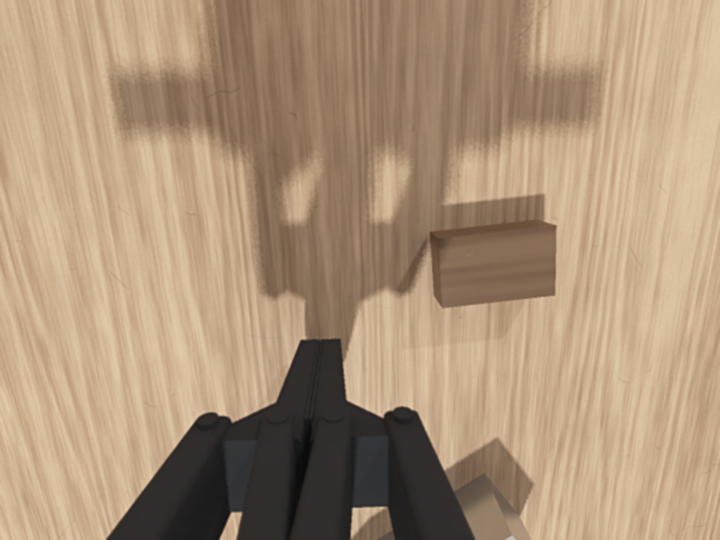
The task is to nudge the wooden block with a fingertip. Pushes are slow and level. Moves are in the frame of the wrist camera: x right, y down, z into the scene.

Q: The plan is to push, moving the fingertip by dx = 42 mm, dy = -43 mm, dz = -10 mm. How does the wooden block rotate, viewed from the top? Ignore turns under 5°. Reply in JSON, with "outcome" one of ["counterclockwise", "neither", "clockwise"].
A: {"outcome": "clockwise"}
